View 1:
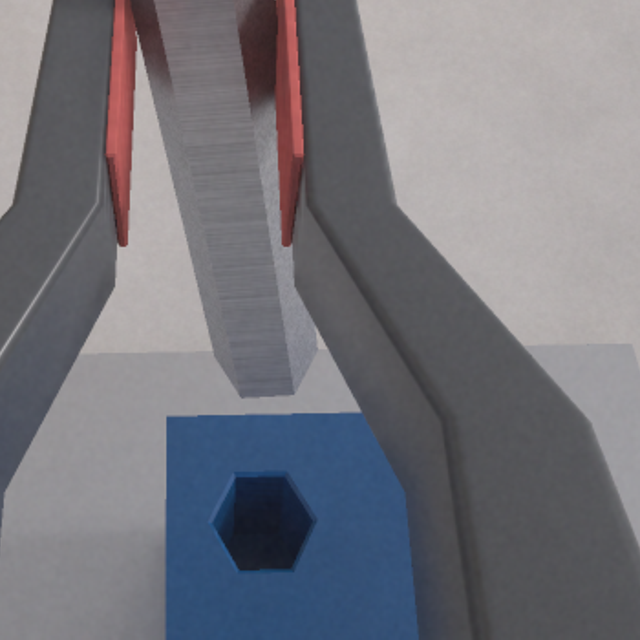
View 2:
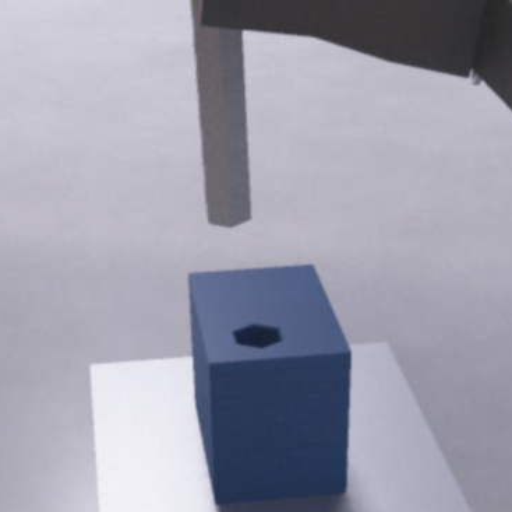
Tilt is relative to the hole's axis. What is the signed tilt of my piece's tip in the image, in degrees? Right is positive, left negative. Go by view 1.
7°

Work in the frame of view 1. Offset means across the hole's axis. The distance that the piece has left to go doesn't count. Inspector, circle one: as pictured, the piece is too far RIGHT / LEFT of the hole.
Left

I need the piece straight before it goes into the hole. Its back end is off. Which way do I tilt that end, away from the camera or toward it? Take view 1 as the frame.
Toward the camera.

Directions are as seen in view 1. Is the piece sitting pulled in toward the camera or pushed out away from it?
Pushed out away from the camera, 7 mm.

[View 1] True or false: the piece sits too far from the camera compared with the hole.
True
